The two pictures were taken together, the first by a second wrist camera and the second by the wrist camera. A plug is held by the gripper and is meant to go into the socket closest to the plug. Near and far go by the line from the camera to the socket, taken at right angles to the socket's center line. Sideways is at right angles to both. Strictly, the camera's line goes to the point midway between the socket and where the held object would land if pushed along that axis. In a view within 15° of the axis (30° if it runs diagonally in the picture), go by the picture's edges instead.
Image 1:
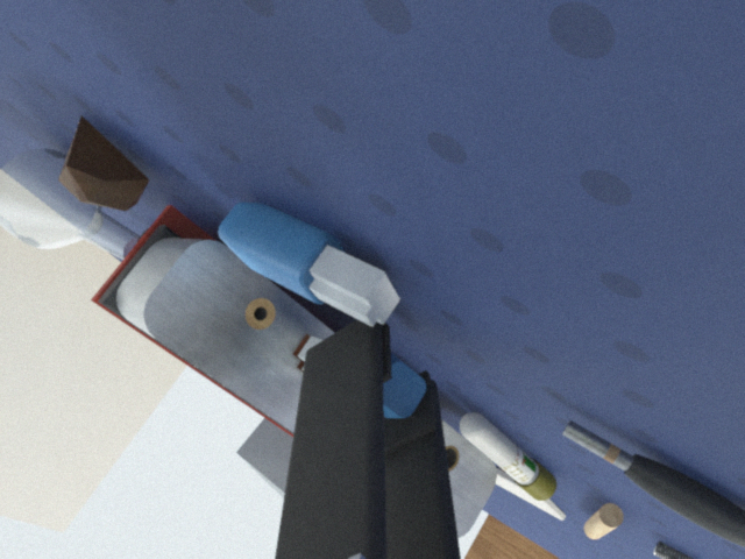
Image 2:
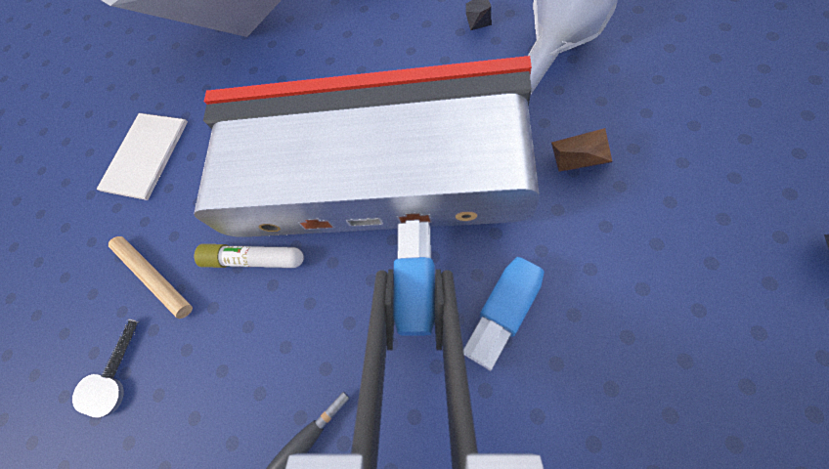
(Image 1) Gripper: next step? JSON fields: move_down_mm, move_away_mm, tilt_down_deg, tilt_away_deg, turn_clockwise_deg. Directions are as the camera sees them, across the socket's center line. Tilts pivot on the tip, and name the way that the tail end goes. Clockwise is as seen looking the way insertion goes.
{"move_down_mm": 0.0, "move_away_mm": -0.1, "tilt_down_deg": 0, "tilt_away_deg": 0, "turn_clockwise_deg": 0}
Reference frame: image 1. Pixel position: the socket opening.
(314, 355)
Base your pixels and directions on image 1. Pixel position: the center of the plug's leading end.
(319, 357)
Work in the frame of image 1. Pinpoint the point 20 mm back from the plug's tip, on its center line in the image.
(354, 371)
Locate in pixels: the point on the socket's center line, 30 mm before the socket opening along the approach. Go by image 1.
(368, 376)
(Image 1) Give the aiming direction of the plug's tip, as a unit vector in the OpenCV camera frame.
[-0.51, -0.07, 0.86]
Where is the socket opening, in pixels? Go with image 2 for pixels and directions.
(414, 219)
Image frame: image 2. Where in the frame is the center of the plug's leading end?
(414, 225)
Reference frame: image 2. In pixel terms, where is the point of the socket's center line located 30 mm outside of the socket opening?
(414, 293)
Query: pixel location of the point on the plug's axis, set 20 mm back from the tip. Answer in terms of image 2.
(414, 275)
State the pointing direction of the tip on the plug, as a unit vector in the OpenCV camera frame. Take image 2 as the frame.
[0.00, -0.93, 0.37]
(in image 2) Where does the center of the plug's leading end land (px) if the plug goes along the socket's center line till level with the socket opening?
(414, 219)
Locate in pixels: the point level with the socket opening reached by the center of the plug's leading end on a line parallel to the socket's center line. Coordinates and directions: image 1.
(314, 355)
